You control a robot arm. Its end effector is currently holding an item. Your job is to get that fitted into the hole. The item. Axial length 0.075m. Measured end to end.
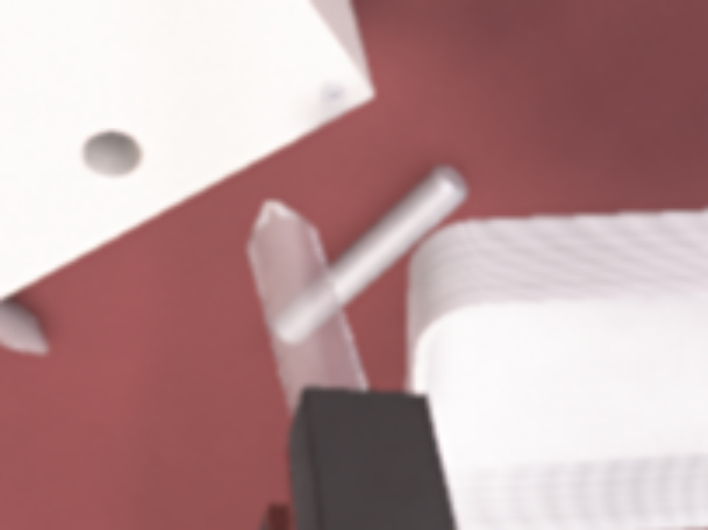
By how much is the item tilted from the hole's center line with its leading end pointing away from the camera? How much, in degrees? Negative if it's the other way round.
4
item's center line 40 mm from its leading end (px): (322,379)

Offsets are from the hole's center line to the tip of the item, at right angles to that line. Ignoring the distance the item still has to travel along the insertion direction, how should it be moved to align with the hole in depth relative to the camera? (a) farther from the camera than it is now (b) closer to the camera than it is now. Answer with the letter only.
a

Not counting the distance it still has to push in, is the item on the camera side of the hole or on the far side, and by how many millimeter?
On the camera side, 6.8 mm.
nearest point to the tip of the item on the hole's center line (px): (107,244)
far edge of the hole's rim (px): (113,181)
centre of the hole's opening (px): (111,157)
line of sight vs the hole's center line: 37°
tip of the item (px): (272,208)
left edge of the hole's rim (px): (81,158)

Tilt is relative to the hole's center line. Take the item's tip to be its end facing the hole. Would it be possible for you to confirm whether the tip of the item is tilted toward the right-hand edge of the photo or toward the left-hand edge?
It is tilted toward the left-hand edge.
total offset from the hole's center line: 2.79 cm
